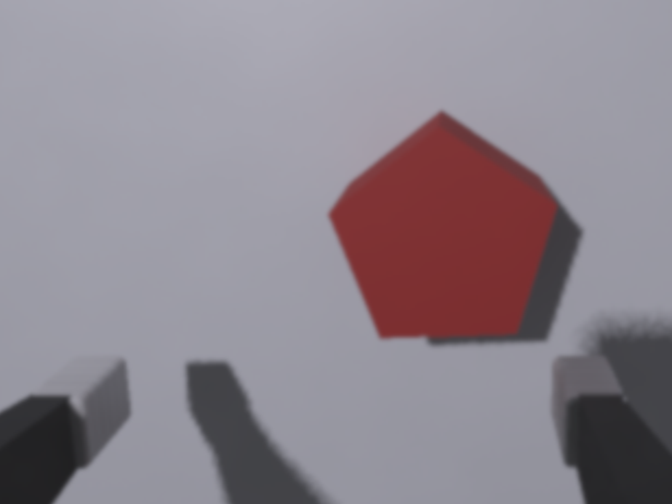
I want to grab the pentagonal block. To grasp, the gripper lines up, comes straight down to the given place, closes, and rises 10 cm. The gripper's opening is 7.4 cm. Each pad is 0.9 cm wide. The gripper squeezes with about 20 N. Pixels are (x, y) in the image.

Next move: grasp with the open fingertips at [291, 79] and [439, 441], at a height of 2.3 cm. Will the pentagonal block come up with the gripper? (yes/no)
yes
